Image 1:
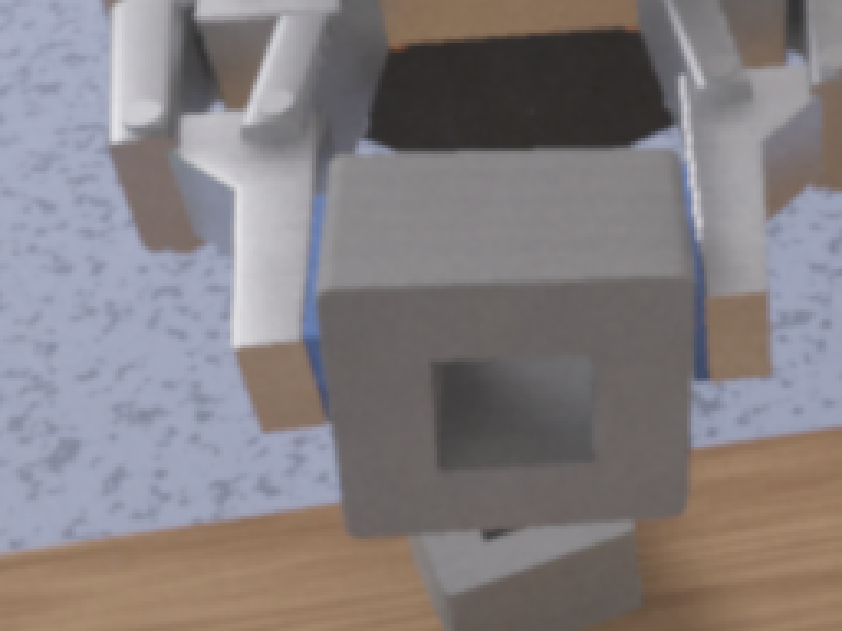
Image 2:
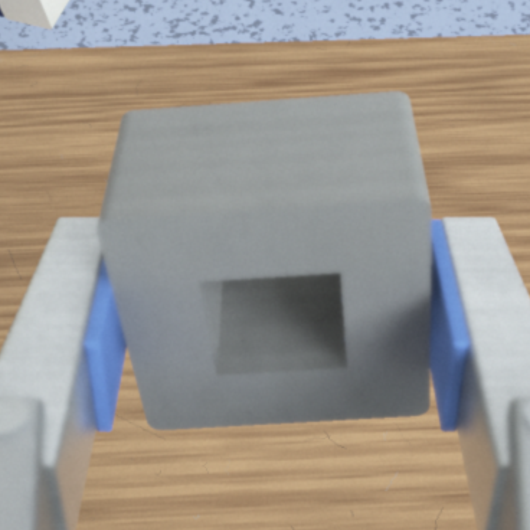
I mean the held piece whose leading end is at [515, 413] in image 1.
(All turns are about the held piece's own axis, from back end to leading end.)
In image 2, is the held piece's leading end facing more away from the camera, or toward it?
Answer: Away
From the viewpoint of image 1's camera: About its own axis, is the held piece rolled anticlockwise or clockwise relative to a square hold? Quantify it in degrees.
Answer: 5 degrees clockwise
